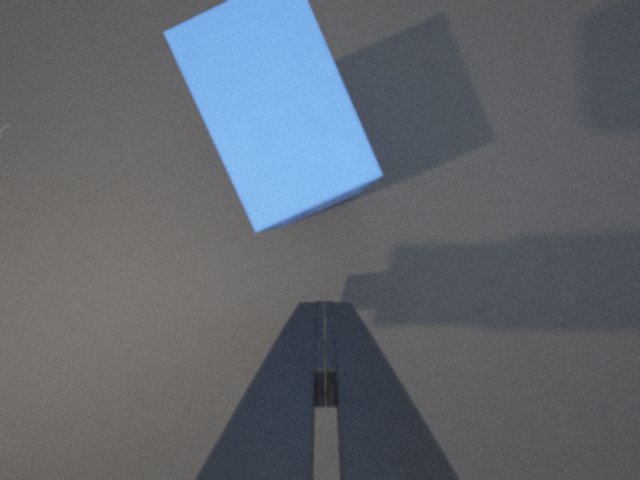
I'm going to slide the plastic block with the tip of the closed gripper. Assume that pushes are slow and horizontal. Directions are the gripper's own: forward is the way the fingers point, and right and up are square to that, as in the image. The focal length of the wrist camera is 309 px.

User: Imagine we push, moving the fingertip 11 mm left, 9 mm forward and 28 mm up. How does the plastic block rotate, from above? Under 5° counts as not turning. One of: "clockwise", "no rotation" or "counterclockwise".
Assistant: clockwise

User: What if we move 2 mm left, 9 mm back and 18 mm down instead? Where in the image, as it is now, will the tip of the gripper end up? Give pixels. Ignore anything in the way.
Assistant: (319, 392)

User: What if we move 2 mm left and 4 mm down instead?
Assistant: (316, 329)

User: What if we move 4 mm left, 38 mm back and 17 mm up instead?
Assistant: (294, 375)

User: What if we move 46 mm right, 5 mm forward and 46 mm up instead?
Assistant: (518, 137)

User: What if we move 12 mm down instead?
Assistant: (325, 351)
